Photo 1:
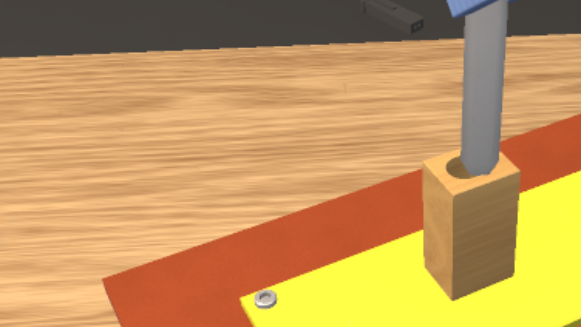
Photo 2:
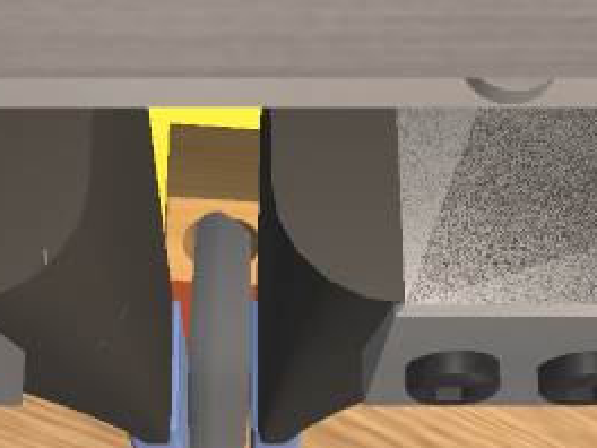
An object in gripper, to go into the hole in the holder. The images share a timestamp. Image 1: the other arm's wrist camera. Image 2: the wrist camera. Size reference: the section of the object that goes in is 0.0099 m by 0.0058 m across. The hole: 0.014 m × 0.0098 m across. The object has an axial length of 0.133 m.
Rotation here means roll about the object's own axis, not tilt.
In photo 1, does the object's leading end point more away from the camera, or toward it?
away
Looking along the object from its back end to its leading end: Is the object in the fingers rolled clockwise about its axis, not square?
yes
